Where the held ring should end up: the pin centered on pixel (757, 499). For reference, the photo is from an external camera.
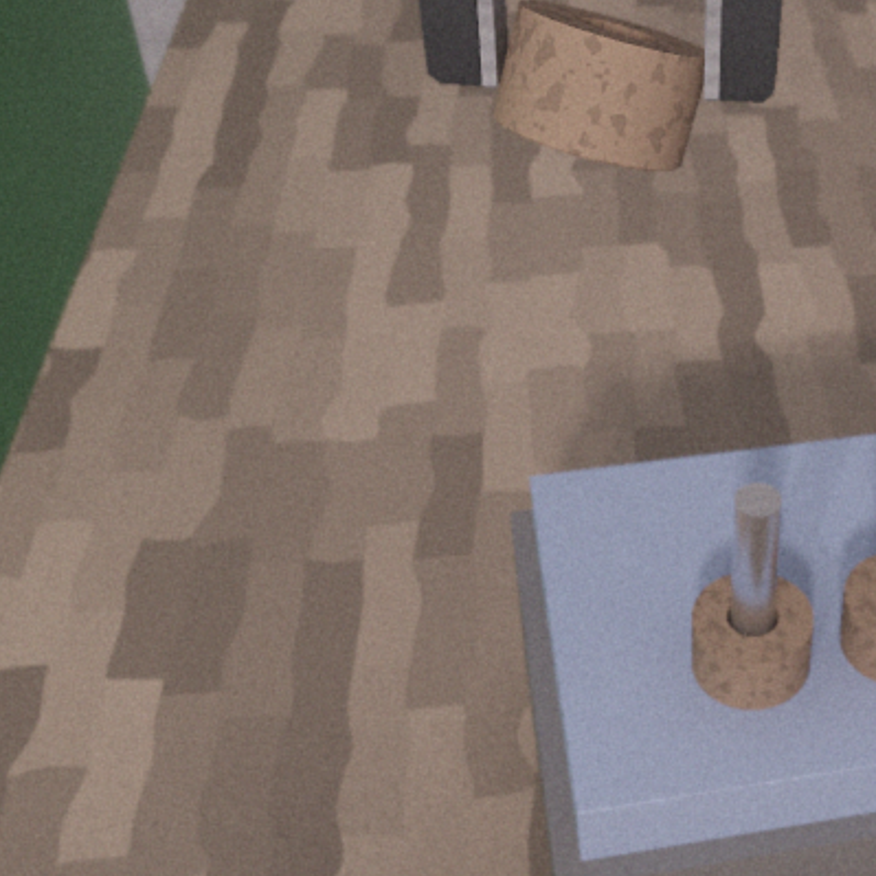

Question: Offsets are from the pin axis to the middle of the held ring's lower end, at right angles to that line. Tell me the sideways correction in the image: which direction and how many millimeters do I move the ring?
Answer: Right, 25.2 mm

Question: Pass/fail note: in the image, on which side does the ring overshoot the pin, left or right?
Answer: Left

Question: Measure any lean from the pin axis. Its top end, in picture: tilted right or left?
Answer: right

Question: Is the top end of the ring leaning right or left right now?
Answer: Right

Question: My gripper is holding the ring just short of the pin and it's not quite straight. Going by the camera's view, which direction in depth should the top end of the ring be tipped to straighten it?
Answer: Toward the camera

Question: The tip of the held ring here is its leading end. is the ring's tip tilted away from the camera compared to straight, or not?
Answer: no

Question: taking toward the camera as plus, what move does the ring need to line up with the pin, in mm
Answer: -33.2 mm
